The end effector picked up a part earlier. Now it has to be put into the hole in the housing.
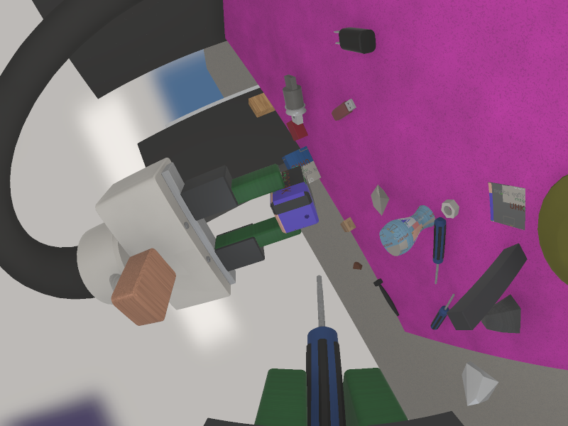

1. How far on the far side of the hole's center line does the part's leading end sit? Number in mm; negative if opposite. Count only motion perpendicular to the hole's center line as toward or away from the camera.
7.1

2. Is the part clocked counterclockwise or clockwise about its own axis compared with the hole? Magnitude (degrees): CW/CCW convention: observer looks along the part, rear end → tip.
Hard to tell from this view: probably between 64 degrees clockwise and 0 degrees. A closer look or another angle would help.

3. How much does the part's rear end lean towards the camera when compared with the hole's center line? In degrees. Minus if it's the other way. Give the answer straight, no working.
11

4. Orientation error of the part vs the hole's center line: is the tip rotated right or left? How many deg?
Right, 4 degrees

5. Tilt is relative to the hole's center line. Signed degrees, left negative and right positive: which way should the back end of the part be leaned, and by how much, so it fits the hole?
+4°

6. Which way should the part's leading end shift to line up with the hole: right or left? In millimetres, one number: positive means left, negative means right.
0.6
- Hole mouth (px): (306, 216)
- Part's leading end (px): (319, 276)
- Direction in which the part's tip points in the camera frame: [0.07, -0.41, 0.91]
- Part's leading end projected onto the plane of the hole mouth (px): (309, 224)
